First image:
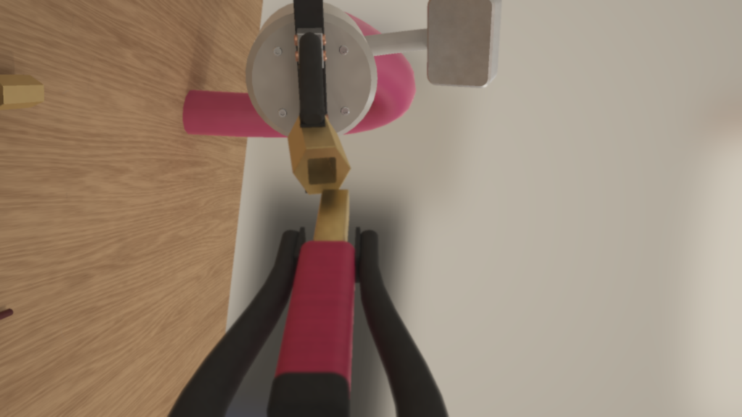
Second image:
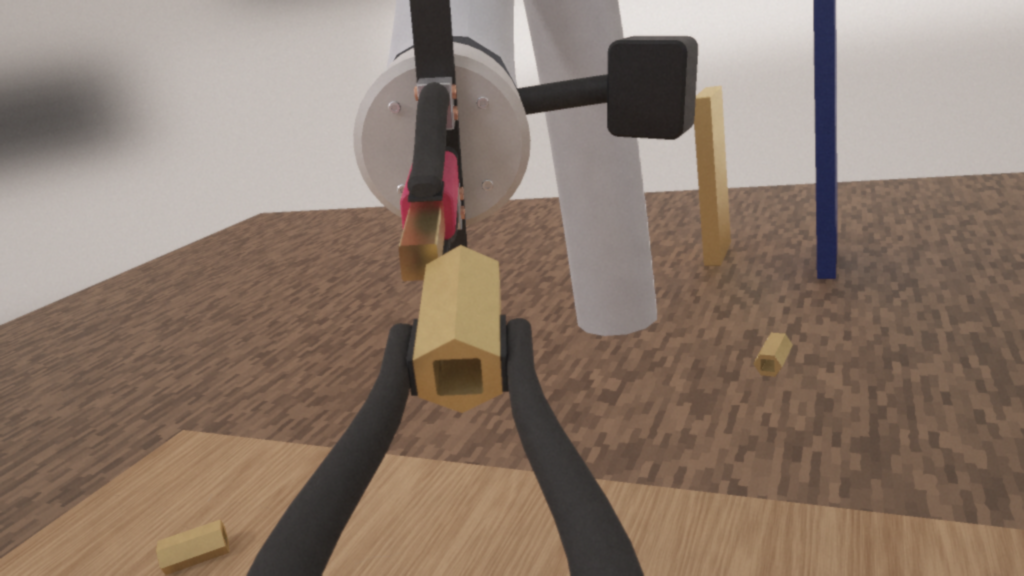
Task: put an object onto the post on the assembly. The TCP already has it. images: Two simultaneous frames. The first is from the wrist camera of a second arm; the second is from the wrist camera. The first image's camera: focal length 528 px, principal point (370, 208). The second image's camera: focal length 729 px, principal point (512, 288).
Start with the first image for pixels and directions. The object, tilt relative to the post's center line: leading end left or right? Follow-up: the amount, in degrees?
right, 10°

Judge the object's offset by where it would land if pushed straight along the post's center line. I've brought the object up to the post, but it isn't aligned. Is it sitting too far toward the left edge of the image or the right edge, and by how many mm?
The left edge, 6 mm

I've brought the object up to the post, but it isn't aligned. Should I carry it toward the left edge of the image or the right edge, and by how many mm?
The right edge, 6 mm

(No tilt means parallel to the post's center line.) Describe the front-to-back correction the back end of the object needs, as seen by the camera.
Leaning toward the camera

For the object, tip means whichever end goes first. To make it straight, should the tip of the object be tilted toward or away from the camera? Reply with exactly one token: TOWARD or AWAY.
AWAY

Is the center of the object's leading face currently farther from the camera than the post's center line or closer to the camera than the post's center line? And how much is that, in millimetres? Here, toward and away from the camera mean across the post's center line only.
closer, 10 mm

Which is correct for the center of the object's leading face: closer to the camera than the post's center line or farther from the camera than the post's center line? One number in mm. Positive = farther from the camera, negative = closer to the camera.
-10

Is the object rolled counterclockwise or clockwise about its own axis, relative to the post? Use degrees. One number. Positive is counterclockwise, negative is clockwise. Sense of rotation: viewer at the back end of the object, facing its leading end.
0
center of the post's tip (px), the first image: (335, 201)
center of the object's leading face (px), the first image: (322, 171)
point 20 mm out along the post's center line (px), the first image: (338, 176)
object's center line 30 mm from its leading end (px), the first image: (314, 141)
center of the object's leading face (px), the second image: (464, 279)
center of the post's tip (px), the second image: (419, 262)
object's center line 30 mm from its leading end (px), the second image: (459, 357)
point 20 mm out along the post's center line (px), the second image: (413, 295)
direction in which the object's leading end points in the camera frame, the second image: [-0.02, -0.57, 0.82]
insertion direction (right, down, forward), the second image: [-0.05, -0.40, 0.92]
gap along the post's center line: 2 mm
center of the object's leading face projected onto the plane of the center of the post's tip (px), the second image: (464, 276)
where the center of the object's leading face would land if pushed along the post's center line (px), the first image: (321, 173)
